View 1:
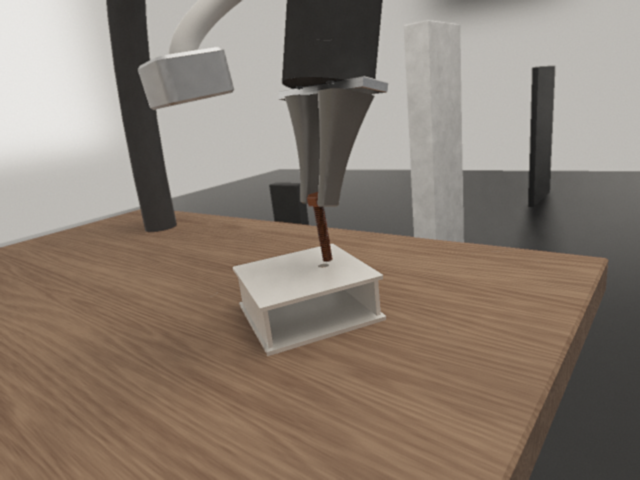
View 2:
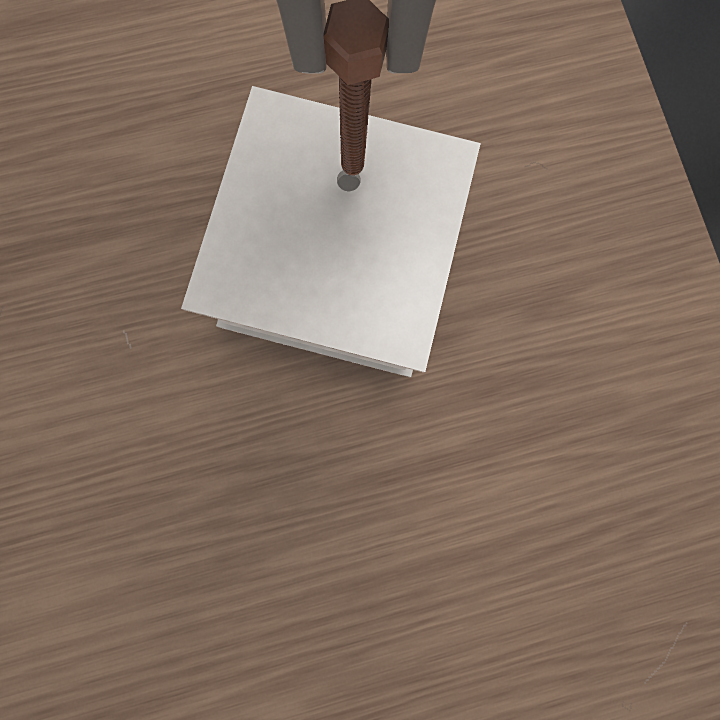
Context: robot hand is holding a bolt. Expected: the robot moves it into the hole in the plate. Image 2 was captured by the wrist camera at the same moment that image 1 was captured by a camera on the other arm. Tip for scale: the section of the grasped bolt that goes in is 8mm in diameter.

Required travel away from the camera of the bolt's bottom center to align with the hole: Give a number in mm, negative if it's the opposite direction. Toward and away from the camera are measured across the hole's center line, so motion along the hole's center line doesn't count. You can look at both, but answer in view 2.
-3.3

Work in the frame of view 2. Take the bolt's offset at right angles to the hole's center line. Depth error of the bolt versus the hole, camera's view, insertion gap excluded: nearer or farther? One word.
farther

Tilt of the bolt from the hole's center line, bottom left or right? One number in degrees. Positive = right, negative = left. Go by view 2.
-1

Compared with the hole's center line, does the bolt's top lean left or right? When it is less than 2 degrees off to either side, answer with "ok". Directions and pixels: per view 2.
ok

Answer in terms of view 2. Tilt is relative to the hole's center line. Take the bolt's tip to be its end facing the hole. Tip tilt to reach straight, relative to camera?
5° toward the camera.

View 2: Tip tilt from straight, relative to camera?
5° away from the camera.
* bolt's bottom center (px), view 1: (327, 260)
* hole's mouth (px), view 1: (323, 265)
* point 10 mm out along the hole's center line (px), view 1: (322, 252)
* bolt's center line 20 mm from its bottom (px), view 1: (323, 234)
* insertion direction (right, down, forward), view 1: [0.11, 0.95, 0.30]
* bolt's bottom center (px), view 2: (352, 164)
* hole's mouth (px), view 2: (348, 180)
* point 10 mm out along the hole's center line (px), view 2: (348, 161)
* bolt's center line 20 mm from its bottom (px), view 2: (353, 124)
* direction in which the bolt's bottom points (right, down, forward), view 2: [-0.04, 0.02, 1.00]
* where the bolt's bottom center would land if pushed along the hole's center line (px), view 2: (352, 171)
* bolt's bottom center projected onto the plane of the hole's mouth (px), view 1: (328, 264)

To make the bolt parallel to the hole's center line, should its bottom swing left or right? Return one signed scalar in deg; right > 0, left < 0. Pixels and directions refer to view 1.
-3
